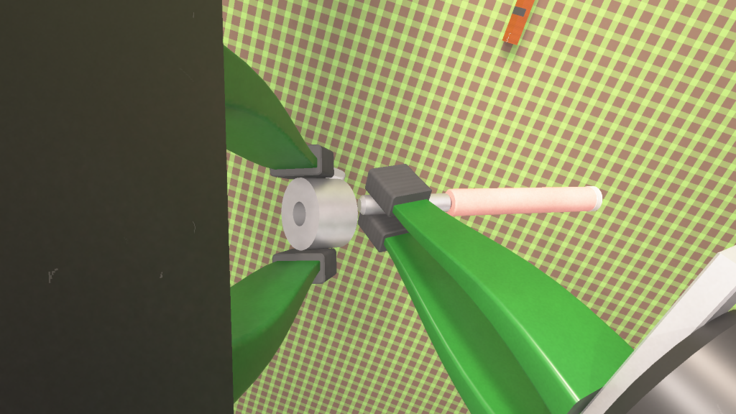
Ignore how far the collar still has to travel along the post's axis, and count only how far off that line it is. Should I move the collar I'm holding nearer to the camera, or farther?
I should move it farther.

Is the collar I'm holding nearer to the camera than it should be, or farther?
It's nearer than it should be.

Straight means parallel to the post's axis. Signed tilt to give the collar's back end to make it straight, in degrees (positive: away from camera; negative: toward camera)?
+20°

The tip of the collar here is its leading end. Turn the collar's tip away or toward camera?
toward

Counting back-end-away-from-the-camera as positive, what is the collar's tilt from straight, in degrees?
-20 degrees

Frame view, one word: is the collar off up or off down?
down

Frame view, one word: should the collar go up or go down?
up
